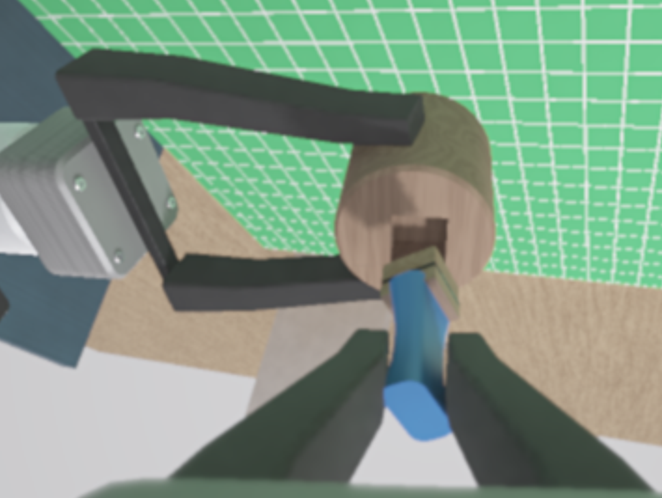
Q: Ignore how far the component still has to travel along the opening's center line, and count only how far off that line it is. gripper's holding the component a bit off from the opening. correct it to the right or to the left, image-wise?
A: to the left
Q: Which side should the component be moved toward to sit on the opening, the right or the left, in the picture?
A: left
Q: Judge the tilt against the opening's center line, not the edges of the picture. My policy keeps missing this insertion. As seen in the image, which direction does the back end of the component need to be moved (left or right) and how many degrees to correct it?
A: Left, 2 degrees
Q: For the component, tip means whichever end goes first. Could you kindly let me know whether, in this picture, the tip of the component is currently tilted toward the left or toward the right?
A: The tip is tilted toward the left.
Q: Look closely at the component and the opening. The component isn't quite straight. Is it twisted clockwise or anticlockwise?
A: anticlockwise
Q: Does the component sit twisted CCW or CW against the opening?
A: It sits twisted 27° CCW.
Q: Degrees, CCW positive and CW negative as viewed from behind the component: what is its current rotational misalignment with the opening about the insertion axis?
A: 27°
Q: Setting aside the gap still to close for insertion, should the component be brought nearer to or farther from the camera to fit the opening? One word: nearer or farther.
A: farther
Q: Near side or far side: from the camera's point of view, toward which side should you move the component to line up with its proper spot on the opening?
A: Far side
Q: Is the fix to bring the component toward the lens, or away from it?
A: Away from the lens, 3.0 mm.
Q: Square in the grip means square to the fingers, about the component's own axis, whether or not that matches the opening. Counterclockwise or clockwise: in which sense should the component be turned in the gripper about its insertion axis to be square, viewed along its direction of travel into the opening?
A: Clockwise
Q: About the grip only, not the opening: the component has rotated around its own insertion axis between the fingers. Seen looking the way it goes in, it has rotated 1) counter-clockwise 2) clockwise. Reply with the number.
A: 1
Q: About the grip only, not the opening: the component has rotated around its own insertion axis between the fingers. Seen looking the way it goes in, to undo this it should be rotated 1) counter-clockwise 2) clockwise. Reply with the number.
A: 2
